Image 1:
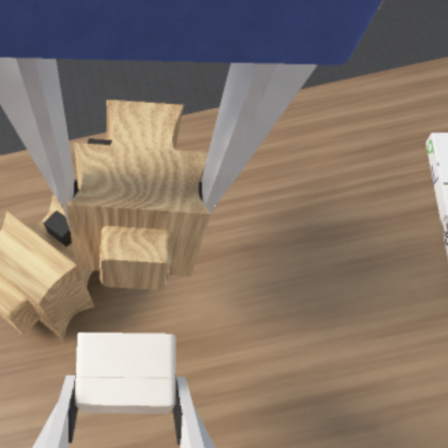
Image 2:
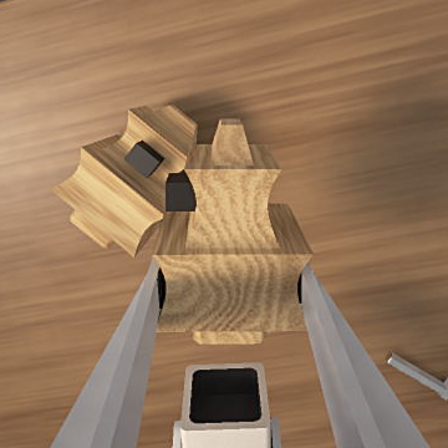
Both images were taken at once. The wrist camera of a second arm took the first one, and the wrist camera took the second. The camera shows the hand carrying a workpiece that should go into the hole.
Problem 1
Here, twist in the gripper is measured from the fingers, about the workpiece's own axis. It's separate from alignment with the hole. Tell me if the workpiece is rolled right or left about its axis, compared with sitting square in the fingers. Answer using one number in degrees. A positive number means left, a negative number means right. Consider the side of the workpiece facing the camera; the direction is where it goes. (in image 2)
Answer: -1
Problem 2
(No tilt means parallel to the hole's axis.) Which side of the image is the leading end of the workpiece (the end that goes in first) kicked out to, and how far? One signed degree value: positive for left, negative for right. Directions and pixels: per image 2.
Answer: 3°
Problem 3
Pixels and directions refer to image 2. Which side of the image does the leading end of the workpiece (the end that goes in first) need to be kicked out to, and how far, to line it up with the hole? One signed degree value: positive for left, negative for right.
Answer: -3°
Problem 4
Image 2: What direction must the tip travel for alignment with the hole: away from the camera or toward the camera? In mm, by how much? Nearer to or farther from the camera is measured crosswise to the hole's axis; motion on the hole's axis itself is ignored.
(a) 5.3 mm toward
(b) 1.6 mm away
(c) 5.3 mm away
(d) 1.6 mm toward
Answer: a
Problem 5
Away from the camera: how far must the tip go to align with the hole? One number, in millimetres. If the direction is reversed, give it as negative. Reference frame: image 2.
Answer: -5.3
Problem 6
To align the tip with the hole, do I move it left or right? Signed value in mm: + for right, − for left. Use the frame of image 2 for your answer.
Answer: -2.6
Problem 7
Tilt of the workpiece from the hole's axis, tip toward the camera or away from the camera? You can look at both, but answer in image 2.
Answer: toward
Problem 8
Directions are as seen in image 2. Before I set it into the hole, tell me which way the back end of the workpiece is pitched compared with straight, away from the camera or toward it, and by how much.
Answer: Away from the camera by 5°
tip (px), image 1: (134, 275)
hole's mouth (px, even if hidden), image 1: (126, 343)
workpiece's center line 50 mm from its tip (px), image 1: (140, 170)
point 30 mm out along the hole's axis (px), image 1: (127, 267)
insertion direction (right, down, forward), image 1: [-0.01, 0.95, -0.30]
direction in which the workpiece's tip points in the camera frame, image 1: [-0.05, 0.92, -0.39]
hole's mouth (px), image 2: (225, 393)
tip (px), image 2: (228, 324)
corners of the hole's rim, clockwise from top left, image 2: (192, 369), (256, 367), (262, 421), (188, 424)
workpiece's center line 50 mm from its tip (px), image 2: (230, 202)
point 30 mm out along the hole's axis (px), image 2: (222, 330)
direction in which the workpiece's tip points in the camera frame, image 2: [-0.01, 0.98, 0.19]
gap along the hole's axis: 28.5 mm
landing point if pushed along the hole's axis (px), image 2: (231, 383)
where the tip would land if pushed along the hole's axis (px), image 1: (133, 346)
